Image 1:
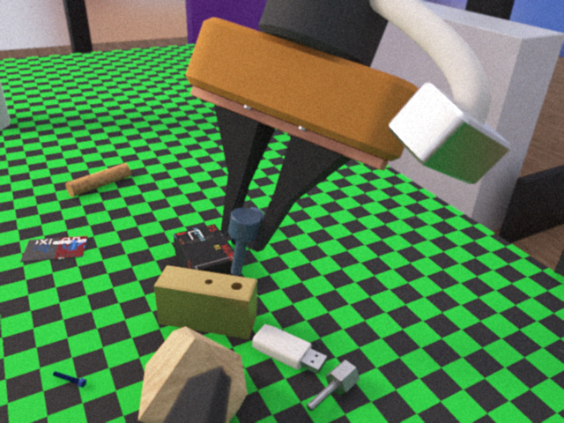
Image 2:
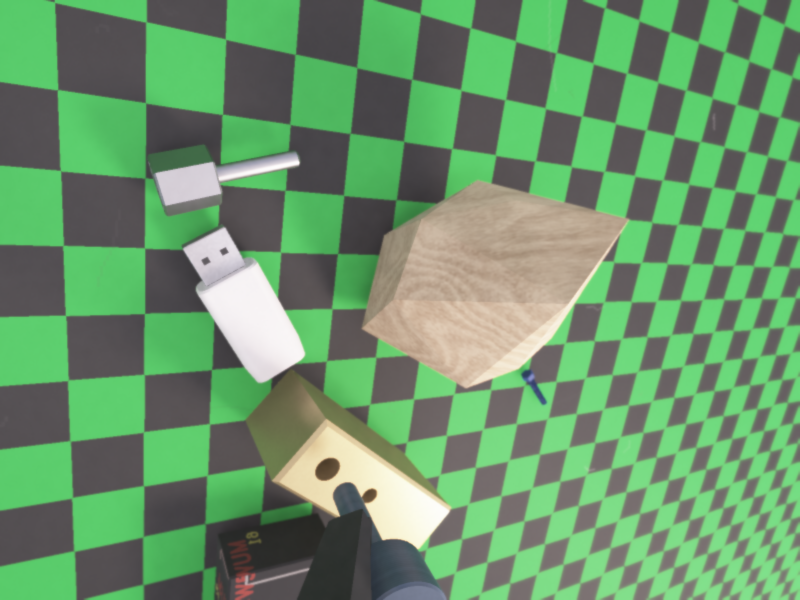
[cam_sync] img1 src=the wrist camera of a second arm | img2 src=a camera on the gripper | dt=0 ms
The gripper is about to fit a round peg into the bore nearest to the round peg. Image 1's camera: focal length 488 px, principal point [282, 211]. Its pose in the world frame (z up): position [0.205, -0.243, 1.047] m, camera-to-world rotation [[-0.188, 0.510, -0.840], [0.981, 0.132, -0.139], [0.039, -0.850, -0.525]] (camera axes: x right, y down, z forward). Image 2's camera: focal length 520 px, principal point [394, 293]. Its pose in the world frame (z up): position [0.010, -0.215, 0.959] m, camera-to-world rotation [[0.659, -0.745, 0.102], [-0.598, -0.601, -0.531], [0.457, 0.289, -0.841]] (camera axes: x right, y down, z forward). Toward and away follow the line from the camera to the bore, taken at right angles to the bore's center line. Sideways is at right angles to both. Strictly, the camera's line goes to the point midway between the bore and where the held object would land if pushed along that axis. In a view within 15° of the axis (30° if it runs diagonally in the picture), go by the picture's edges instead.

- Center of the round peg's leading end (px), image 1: [236, 272]
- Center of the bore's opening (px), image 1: [236, 286]
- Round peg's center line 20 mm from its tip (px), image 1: [240, 246]
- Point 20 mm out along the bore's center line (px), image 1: [236, 260]
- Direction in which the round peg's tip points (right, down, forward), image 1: [-0.19, 0.84, 0.51]
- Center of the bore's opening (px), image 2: [327, 469]
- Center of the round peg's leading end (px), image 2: [345, 493]
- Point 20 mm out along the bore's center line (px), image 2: [356, 516]
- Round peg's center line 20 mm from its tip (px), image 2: [368, 545]
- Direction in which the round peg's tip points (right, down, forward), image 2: [-0.34, -0.22, 0.91]
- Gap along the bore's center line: 11.5 mm
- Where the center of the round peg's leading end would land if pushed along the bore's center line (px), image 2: [329, 468]
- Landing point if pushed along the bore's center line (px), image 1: [236, 286]

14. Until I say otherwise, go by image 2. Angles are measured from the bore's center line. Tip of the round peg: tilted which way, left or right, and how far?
4.5° to the right

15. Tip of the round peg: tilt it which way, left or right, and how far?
4.5° to the left

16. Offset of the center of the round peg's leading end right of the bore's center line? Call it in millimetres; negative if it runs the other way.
0.6

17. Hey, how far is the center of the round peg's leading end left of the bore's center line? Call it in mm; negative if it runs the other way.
-0.6

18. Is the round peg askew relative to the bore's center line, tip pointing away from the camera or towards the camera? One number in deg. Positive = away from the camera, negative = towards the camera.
7.5

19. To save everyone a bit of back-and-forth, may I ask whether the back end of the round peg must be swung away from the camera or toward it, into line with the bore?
Away
